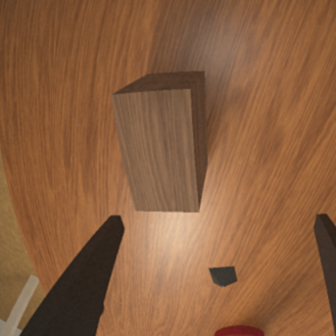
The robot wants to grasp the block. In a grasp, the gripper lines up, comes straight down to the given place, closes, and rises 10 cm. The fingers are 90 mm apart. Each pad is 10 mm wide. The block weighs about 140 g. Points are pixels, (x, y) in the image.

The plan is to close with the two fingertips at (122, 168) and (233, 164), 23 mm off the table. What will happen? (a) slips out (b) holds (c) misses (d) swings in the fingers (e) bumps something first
b
